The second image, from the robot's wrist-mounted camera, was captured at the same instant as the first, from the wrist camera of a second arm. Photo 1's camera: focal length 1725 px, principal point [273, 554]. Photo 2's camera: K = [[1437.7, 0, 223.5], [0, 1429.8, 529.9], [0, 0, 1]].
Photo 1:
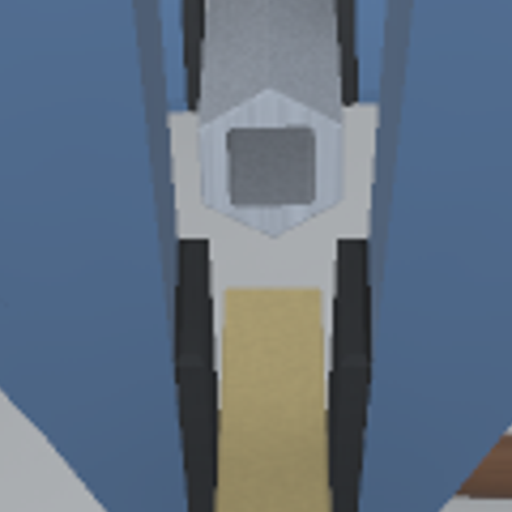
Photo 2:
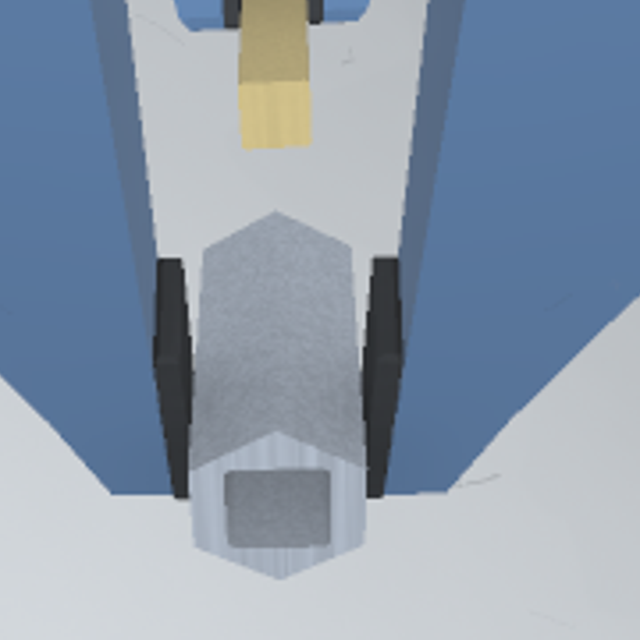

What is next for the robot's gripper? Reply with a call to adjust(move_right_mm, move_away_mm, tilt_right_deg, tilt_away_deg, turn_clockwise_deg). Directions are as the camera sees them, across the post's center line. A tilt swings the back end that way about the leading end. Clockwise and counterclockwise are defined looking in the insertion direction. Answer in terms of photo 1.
adjust(0.1, -1.4, 0, 0, -2)

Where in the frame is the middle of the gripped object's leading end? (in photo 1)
[271, 167]

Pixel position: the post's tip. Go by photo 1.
[273, 328]

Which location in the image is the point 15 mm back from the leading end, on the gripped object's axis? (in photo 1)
[271, 80]

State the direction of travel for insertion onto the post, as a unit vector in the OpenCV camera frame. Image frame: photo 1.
[0.00, 0.65, -0.76]

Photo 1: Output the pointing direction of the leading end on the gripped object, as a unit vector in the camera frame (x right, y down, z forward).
[0.00, 0.65, -0.76]

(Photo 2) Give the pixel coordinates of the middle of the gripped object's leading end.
[277, 281]

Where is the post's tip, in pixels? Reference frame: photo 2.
[275, 115]

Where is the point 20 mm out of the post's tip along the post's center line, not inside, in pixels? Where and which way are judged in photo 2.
[275, 234]

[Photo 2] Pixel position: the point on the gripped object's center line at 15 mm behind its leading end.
[277, 401]

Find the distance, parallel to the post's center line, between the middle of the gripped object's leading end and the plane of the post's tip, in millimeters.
24.6 mm

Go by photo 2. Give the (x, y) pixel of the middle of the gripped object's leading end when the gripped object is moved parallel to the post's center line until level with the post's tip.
[277, 130]

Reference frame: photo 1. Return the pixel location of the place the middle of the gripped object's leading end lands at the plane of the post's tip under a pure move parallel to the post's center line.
[271, 346]
